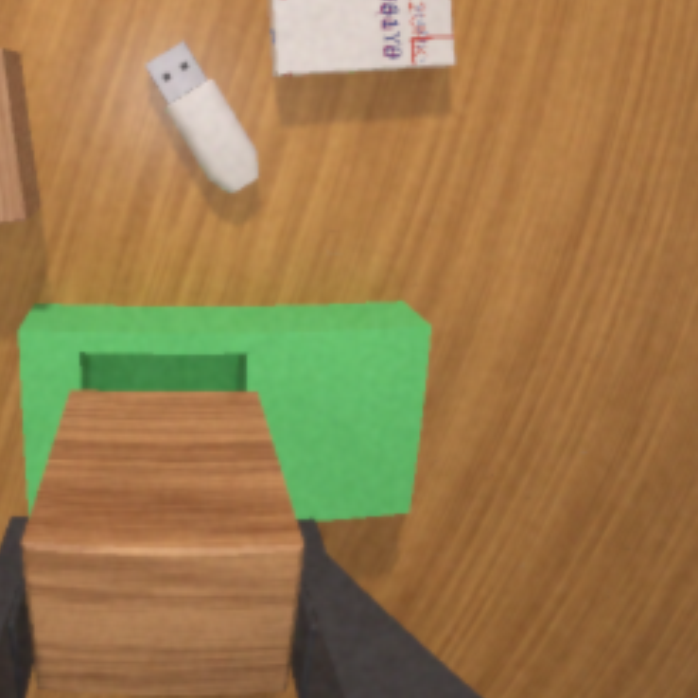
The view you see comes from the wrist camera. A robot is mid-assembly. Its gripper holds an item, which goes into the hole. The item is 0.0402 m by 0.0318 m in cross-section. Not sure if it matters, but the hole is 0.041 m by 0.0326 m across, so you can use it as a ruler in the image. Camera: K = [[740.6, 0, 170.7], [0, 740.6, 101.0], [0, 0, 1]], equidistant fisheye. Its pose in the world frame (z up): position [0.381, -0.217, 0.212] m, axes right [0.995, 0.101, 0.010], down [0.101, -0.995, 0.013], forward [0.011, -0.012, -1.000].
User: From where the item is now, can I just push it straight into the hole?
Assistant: Yes. It's lined up and straight, so slide it straight in.

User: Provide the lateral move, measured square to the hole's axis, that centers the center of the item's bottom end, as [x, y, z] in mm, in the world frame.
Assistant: [0.0, -0.1, 0.0]

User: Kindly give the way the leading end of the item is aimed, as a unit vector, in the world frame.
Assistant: [0.00, 0.00, -1.00]

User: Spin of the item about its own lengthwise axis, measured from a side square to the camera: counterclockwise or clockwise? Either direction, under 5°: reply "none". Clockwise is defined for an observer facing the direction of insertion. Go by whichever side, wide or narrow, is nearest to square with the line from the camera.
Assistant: none

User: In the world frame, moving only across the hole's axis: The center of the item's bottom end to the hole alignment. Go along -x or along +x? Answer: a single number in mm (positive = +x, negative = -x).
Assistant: 0

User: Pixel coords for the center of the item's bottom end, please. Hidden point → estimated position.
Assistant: (163, 454)

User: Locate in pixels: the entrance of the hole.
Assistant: (163, 413)

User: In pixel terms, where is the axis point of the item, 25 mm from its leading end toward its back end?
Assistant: (162, 513)

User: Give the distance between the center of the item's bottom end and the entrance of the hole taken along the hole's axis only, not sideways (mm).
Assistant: 23

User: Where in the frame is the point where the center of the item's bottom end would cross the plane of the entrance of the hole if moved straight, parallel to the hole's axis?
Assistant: (163, 413)
